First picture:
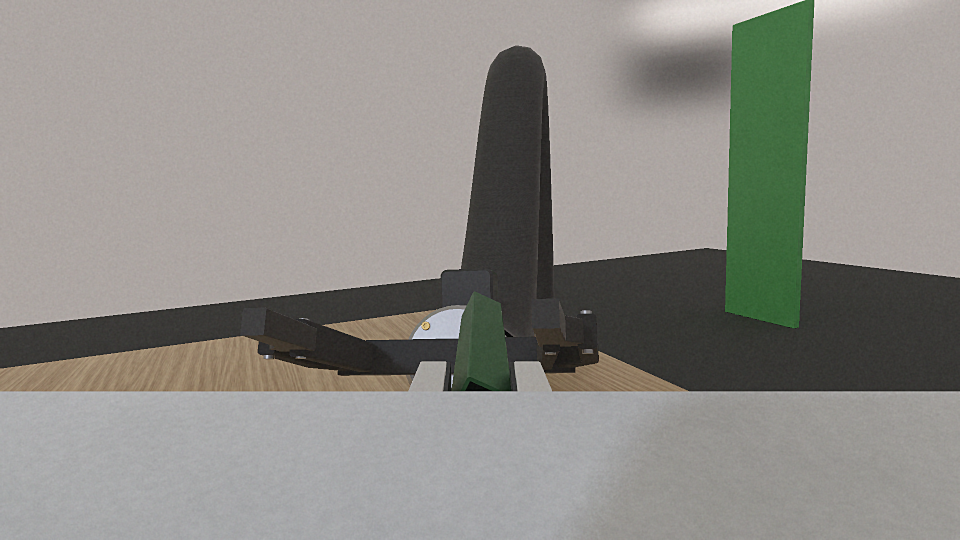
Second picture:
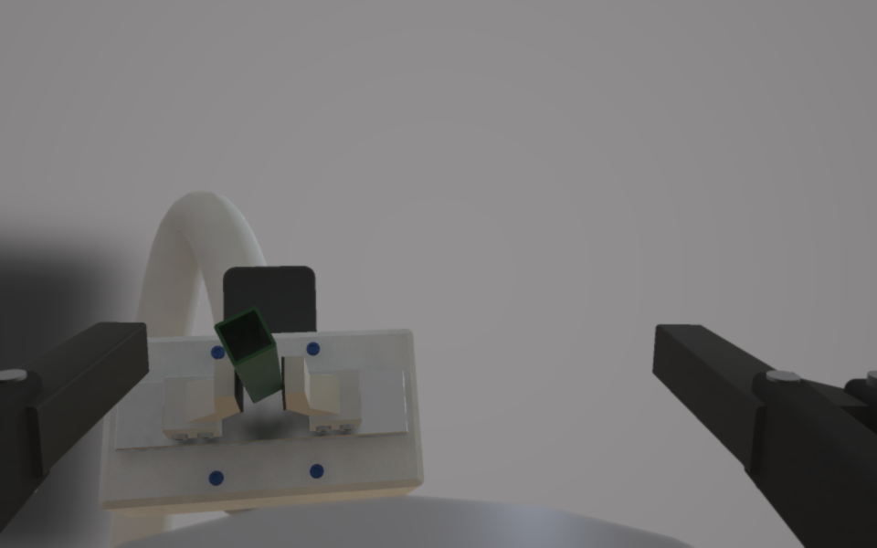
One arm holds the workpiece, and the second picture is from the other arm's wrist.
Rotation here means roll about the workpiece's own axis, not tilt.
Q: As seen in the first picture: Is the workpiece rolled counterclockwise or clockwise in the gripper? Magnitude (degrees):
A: clockwise, 25°

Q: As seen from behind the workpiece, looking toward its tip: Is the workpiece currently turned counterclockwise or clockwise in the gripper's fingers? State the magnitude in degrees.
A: clockwise, 25°

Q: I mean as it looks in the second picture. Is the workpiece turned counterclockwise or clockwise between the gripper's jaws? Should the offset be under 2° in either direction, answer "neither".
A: counterclockwise
